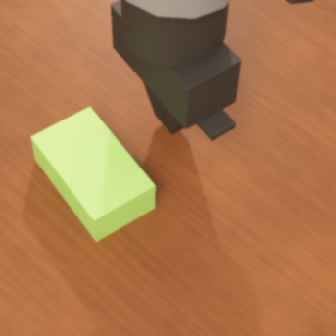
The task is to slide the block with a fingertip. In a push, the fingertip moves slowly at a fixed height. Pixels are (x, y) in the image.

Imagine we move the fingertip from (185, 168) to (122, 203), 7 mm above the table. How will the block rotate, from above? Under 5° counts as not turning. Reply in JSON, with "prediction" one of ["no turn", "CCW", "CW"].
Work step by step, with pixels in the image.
In the image, it goes mostly left.
The center of mass is at (92, 172). Projected to the push's height, it's at (93, 177).
The push's line passes below the center of mass.
Pushing left, below the center of mass, turns it clockwise.
Answer: {"prediction": "CW"}
